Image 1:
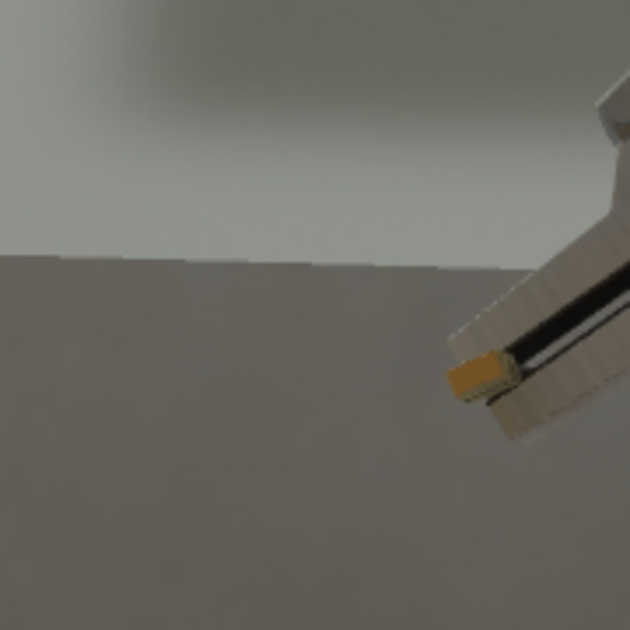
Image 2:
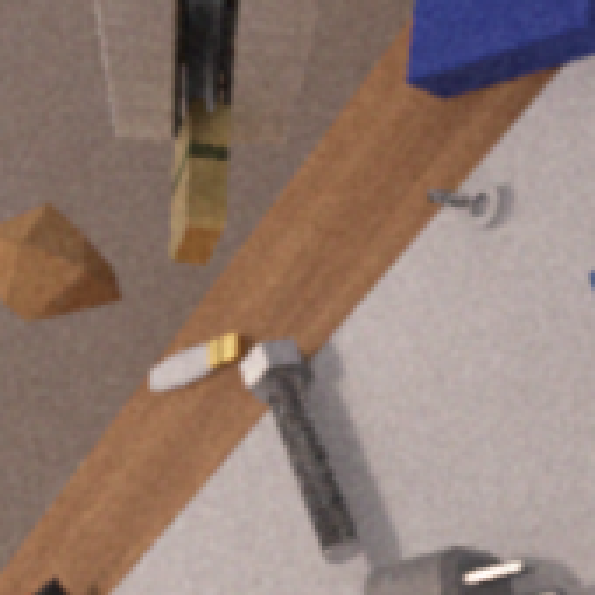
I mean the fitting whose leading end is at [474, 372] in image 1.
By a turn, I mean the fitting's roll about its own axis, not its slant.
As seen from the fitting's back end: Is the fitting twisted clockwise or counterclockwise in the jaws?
counterclockwise

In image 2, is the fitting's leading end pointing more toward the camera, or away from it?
toward
